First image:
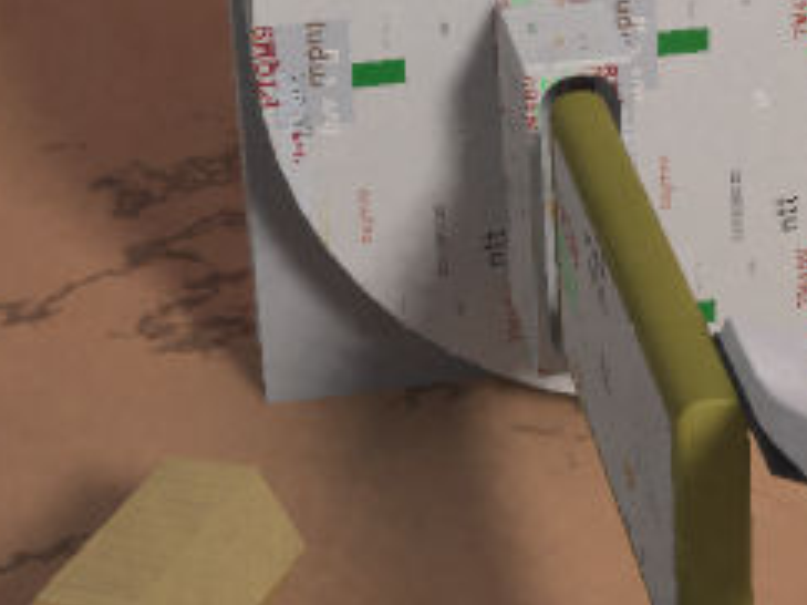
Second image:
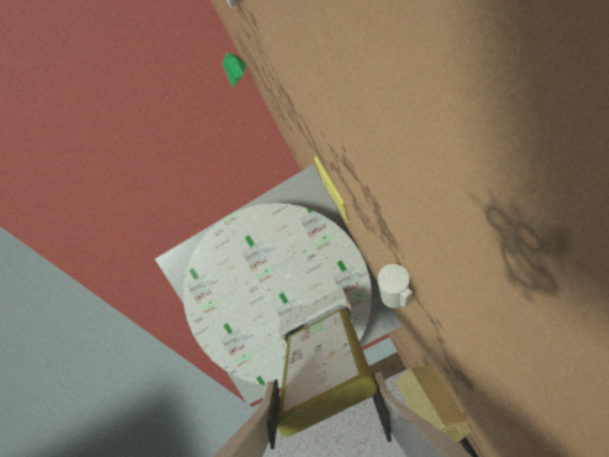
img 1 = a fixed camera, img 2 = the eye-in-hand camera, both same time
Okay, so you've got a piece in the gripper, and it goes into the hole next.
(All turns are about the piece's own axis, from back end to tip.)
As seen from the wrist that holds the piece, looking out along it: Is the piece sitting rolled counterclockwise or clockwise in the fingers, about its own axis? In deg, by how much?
Counterclockwise, 23.7 degrees

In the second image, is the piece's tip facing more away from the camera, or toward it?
Away

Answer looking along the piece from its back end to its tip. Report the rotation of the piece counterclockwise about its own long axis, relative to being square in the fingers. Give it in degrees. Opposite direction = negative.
23.7

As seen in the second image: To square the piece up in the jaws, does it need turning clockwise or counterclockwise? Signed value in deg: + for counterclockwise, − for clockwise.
-23.7

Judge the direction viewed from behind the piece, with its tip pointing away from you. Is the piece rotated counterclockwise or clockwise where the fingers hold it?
Counterclockwise
